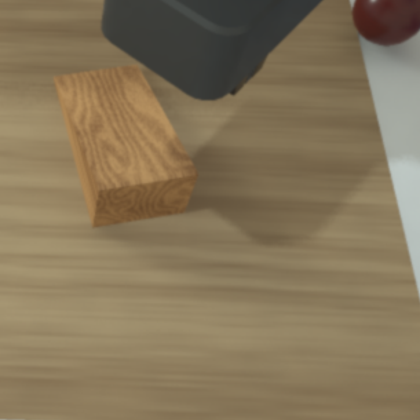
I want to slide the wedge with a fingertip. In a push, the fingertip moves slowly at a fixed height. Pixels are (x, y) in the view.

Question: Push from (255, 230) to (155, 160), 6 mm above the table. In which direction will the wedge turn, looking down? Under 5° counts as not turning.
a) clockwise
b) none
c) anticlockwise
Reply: b
